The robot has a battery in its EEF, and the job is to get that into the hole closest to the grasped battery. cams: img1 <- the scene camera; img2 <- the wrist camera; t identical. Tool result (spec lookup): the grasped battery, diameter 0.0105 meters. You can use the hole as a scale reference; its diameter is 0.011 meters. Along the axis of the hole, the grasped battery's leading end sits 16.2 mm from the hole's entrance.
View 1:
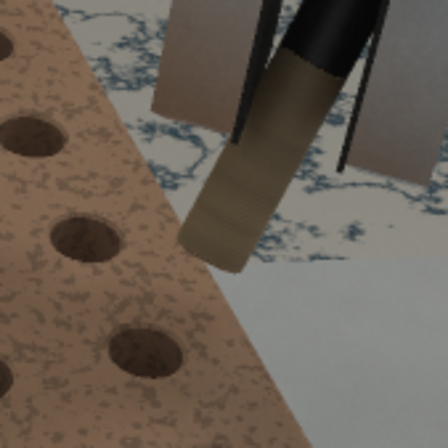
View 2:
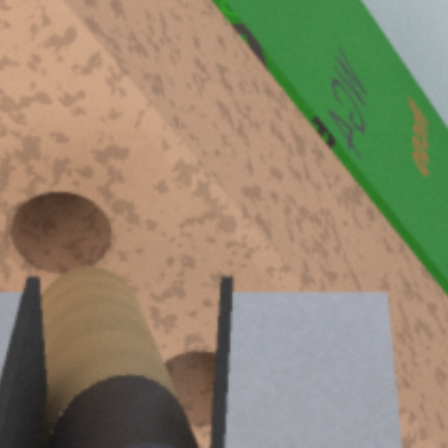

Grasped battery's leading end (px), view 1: (207, 256)
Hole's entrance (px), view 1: (146, 349)
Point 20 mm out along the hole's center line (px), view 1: (169, 241)
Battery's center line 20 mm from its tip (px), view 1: (275, 130)
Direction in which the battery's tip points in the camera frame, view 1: [-0.47, 0.84, 0.27]
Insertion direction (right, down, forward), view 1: [-0.17, 0.71, 0.69]
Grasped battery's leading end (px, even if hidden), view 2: (85, 324)
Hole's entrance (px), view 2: (60, 237)
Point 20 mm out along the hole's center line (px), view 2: (24, 390)
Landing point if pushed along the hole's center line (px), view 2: (107, 206)
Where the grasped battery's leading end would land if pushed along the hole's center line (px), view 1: (187, 342)
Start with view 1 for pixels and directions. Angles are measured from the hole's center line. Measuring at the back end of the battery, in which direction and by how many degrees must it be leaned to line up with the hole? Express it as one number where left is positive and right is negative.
+16°
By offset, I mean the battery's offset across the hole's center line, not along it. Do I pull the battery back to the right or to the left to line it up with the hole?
left
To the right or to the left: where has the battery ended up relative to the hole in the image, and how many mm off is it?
To the right, 5.6 mm
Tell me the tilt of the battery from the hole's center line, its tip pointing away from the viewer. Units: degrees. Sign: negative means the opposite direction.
-27
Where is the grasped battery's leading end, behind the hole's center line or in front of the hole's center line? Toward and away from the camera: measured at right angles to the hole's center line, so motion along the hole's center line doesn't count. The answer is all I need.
Behind
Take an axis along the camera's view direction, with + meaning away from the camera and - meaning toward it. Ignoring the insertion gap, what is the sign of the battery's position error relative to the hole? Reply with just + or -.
+
